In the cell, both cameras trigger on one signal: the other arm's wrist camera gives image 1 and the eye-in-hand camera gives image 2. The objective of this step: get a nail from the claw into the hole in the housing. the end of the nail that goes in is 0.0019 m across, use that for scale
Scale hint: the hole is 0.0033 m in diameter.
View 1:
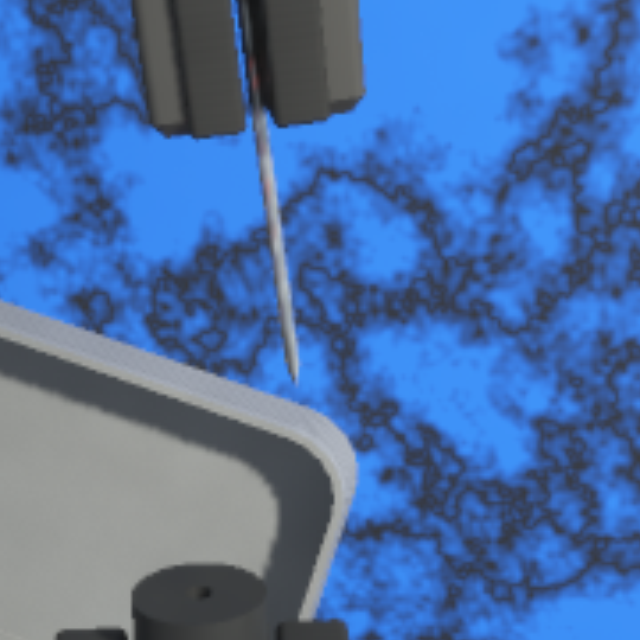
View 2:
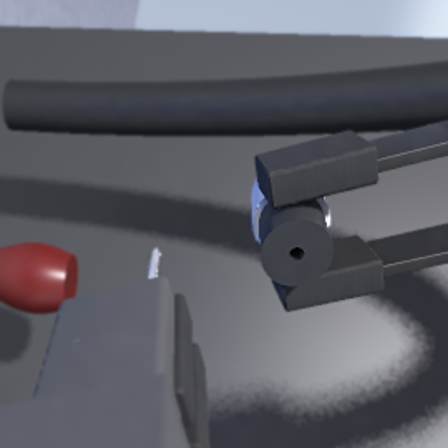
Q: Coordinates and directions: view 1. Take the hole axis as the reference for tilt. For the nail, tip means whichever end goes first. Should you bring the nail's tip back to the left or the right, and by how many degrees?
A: The left, 6.5°

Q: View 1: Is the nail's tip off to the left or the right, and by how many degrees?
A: The right, 6.5°

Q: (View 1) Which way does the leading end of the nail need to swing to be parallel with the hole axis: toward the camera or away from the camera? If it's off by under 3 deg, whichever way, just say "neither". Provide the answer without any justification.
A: neither

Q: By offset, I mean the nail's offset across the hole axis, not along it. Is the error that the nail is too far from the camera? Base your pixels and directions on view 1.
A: Yes

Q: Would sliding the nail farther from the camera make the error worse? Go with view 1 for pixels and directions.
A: Yes

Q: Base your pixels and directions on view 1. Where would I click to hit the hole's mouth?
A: (198, 592)

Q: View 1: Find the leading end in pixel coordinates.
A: (295, 384)

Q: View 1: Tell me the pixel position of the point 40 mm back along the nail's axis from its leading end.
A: (253, 74)

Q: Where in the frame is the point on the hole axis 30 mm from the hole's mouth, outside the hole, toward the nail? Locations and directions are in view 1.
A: (186, 351)

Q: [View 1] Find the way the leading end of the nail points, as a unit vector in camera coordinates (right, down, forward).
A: [0.14, 0.89, 0.43]

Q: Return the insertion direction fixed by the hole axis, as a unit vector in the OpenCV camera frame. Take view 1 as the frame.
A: [0.03, 0.91, 0.42]

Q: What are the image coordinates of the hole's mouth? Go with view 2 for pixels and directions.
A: (296, 254)

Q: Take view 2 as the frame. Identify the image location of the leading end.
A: (156, 248)

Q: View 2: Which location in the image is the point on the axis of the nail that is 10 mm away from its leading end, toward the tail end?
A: (152, 270)

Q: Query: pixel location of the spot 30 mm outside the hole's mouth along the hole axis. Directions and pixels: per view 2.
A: (307, 311)

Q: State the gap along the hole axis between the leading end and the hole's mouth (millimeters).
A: 16.0 mm

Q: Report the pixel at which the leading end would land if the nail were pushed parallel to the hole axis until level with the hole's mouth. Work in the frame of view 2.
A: (163, 223)

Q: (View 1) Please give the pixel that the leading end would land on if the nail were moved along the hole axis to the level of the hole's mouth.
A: (297, 494)

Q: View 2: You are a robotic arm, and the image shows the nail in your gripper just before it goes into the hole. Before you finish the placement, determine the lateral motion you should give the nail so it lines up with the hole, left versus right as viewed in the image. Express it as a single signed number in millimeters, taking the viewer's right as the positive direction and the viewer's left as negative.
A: +30.7 mm
